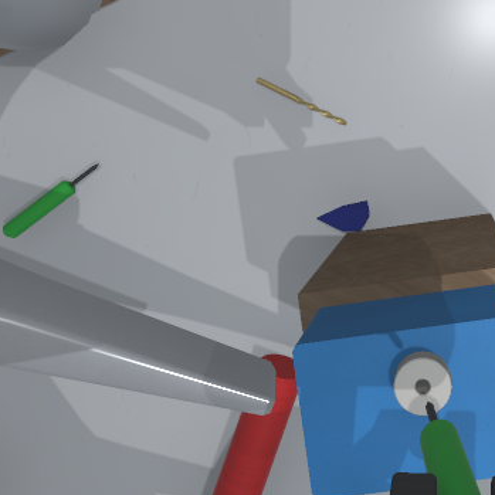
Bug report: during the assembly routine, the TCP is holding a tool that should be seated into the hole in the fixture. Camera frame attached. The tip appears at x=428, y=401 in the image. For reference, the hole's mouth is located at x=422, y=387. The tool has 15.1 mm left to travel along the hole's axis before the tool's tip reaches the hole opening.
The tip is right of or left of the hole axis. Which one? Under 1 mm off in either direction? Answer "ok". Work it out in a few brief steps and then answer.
Tip at x=428, y=401, hole at x=422, y=387
Gap along the axis ≈ 15.1 mm
Pushed straight in, it lands at x=429, y=377
Its miss has a component of 6.3 px right
Scale that way ≈ 3.31 px/mm
Offset = 6.3 / 3.31 = 1.9 mm
Answer: Right
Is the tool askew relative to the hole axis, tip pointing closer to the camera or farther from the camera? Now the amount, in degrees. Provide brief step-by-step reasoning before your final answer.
Tip at x=428, y=401
30 mm back along its center line: x=444, y=456
If it were straight, that would be at x=424, y=466
The difference has a component of 11.2 px closer to the camera
At about 4.41 px/mm, that's 11.2 / 4.41 = 2.5 mm
Its back end leans asin(2.5 / 30) = 5° that way, so its tip points farther from the camera
Answer: 5° farther
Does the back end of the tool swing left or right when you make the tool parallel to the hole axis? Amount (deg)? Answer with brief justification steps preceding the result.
Tip at x=428, y=401
30 mm back along its center line: x=444, y=456
If it were straight, that would be at x=424, y=466
The difference has a component of 18.8 px right
At about 4.42 px/mm, that's 18.8 / 4.42 = 4.3 mm
Its back end leans asin(4.3 / 30) = 8° that way, so its tip points left
Answer: 8° left
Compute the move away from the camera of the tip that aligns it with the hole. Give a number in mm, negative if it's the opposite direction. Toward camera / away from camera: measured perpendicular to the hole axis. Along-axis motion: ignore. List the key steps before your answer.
Tip at x=428, y=401, hole at x=422, y=387
Gap along the axis ≈ 15.1 mm
Pushed straight in, it lands at x=429, y=377
Its miss has a component of 10.5 px closer to the camera
Scale that way ≈ 3.3 px/mm
Offset = 10.5 / 3.3 = 3.2 mm
Answer: 3.2
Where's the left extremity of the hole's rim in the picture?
x=414, y=386
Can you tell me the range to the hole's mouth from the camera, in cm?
19.7 cm
